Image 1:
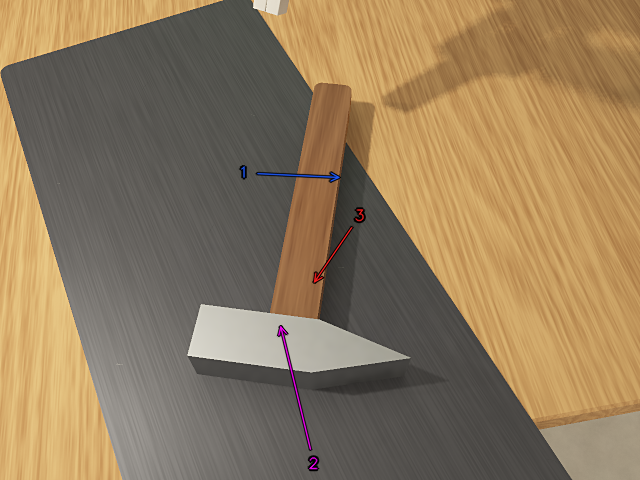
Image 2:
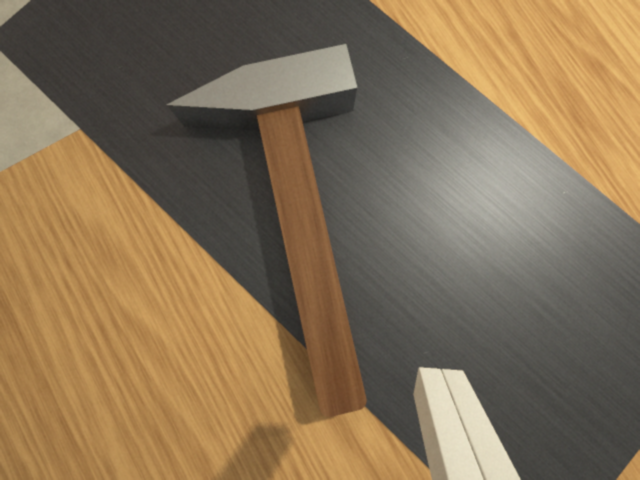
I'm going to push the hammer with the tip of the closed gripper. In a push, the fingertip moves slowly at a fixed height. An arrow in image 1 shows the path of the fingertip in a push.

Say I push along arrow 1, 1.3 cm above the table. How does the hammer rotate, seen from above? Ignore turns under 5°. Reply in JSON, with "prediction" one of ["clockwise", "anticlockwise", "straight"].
{"prediction": "clockwise"}
